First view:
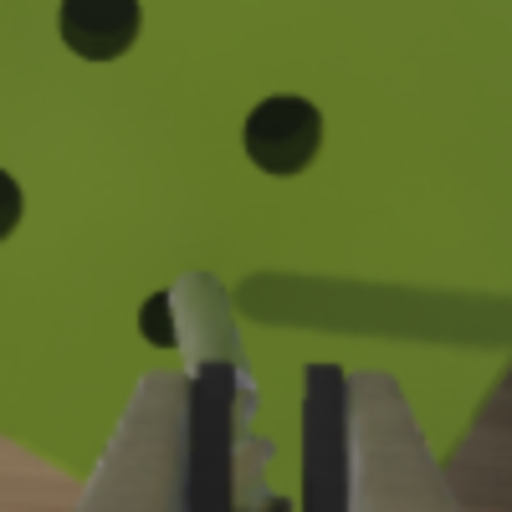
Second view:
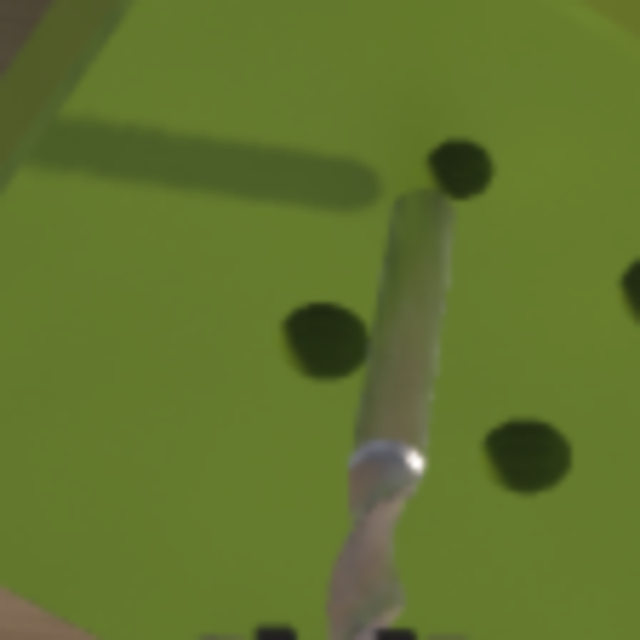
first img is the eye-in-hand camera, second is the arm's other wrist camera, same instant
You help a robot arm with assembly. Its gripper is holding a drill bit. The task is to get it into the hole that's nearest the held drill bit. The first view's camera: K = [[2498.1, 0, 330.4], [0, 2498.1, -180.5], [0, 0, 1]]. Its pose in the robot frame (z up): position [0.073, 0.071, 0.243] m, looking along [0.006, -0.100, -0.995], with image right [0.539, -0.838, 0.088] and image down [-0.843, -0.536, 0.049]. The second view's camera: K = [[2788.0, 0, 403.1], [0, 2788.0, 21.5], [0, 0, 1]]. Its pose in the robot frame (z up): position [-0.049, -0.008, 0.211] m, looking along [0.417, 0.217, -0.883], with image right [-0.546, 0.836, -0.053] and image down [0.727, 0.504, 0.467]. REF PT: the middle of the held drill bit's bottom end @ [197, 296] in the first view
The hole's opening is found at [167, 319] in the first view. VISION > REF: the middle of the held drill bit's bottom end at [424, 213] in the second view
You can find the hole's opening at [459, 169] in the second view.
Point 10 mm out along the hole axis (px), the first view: [170, 352]
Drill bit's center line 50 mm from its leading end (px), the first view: [254, 504]
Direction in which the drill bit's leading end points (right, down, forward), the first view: [-0.12, -0.05, 0.99]
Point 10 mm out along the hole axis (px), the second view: [453, 249]
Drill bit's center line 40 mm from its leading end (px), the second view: [367, 597]
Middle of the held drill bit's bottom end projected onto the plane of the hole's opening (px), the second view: [425, 197]
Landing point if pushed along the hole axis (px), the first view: [196, 290]

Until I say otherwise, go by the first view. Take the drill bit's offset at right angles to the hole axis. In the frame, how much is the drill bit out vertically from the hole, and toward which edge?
2.3 mm, toward the top edge

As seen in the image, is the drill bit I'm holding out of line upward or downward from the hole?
upward

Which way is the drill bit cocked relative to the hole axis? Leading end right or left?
Left

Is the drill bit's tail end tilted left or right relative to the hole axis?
Right

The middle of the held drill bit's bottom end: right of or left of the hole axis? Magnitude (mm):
Right, 2.3 mm
